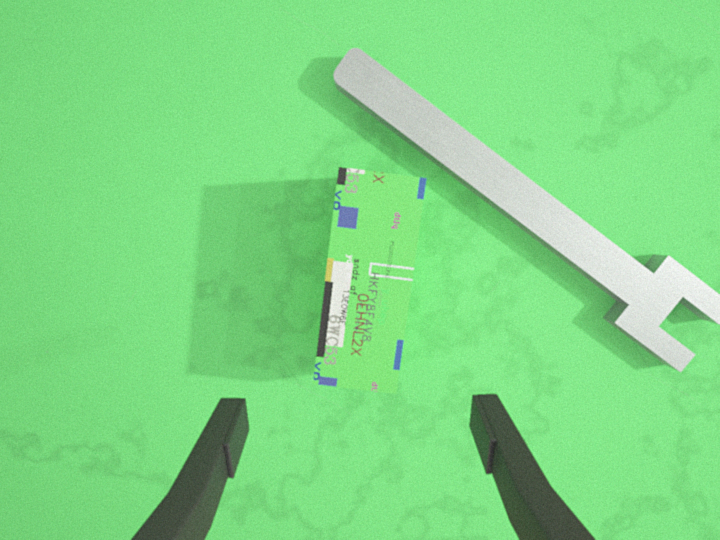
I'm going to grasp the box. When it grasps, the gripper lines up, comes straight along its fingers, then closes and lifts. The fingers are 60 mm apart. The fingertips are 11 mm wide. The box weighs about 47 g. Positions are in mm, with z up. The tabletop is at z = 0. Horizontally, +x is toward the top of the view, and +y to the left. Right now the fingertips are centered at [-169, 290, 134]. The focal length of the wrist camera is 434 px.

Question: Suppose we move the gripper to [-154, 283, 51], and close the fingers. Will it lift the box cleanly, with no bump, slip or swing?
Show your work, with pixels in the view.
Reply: Open fingertips: [307, 301] and [438, 299]
Their height above the table: 51 mm
Way in: clear.
Between the pads: nothing. They close 5 mm short of it.
Answer: No.

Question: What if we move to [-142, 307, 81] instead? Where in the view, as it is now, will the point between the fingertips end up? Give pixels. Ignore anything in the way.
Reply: [314, 284]

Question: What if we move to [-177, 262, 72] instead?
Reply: [424, 364]

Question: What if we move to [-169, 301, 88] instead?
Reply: [327, 358]

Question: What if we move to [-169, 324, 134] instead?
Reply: [231, 412]

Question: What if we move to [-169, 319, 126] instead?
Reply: [258, 400]

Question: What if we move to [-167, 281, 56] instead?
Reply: [377, 332]

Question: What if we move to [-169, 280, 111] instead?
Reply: [388, 381]
